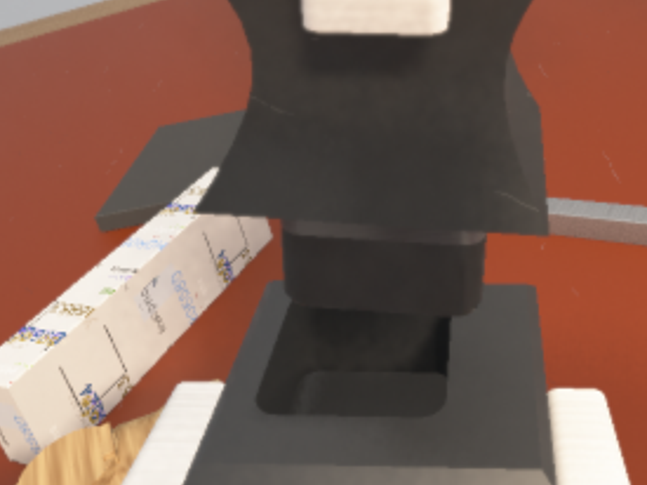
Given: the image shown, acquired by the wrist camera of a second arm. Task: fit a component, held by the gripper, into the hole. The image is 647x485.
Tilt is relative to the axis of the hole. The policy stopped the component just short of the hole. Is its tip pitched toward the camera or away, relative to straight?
Its tip is pitched toward the camera.
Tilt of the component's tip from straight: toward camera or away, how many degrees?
Toward, 2°
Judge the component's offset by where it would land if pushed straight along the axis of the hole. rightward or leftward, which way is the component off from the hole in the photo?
rightward
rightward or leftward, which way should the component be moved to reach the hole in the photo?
leftward
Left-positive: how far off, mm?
-5.3 mm
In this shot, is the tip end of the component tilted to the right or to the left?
It's tilted to the left.
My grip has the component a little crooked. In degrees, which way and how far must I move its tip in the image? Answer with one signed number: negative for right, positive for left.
-2°
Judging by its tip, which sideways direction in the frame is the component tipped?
Left
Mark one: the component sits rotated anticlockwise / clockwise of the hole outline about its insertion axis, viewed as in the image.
clockwise
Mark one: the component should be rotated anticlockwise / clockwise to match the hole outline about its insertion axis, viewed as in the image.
anticlockwise
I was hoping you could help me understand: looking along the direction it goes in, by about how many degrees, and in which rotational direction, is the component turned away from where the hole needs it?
2° clockwise
